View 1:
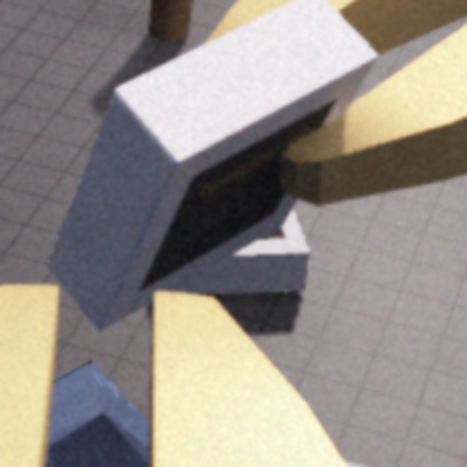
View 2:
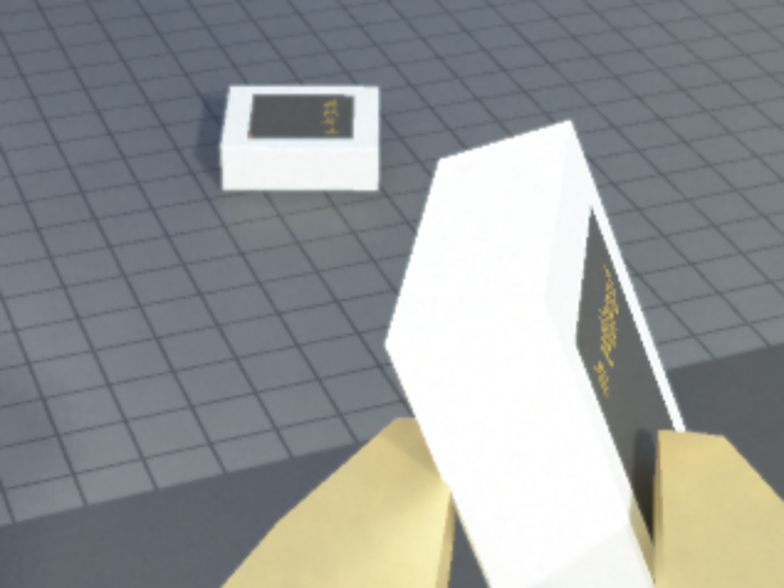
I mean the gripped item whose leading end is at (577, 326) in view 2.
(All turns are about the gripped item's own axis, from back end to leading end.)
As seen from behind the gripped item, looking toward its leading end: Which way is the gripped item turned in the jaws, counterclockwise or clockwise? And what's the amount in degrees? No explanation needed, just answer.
Counterclockwise, 22°
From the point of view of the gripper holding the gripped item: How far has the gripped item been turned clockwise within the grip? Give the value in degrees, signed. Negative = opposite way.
-22
